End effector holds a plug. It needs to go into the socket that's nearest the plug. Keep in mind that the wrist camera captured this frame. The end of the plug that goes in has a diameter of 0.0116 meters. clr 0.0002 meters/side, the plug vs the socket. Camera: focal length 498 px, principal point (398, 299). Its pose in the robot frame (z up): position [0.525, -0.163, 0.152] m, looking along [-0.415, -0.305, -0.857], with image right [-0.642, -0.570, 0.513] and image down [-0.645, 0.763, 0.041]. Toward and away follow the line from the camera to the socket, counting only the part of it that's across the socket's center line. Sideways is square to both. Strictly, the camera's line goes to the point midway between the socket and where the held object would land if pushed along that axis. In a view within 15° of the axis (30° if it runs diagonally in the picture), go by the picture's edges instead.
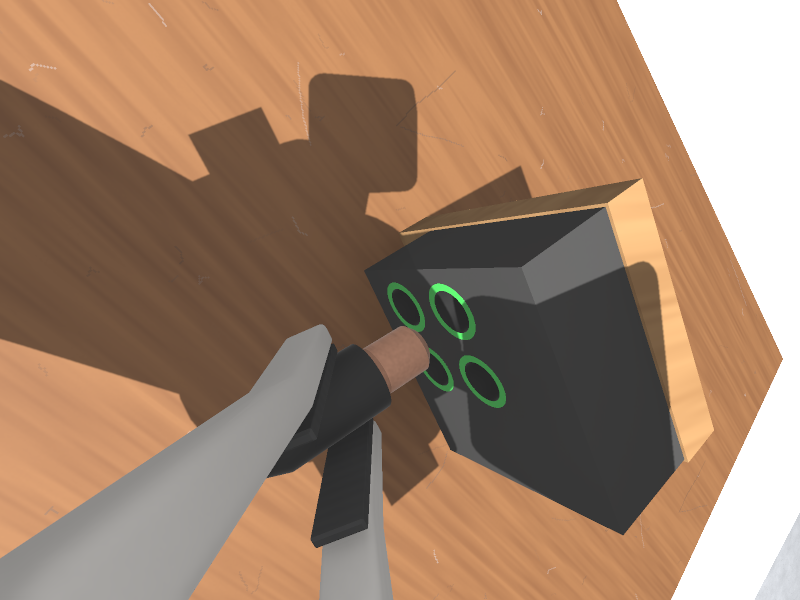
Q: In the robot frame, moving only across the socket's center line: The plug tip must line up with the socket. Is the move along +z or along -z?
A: -z
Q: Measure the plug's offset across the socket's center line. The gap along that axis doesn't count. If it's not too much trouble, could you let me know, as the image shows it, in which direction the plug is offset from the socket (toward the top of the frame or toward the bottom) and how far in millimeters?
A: Toward the bottom of the frame, 1.7 mm
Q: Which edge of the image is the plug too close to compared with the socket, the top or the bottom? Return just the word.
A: bottom
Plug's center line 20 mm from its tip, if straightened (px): (349, 394)
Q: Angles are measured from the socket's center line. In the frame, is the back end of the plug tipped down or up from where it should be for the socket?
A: up
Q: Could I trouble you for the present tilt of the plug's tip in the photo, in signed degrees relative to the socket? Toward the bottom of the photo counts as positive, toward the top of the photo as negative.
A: +3°
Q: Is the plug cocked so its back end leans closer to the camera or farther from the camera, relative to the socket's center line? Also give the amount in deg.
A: Farther, 1 degree
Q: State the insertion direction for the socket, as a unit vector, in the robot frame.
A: [-0.34, -0.94, 0.00]
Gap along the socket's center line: 12.5 mm
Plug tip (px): (418, 344)
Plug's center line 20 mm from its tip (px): (346, 390)
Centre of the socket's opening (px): (451, 312)
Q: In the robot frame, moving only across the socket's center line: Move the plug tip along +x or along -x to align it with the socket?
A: +x
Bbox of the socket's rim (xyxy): [434, 290, 469, 333]
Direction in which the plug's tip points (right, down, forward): [0.79, -0.45, 0.42]
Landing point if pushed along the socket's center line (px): (456, 316)
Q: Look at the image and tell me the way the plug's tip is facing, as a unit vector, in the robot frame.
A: [-0.39, -0.92, 0.03]
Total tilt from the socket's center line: 3 degrees
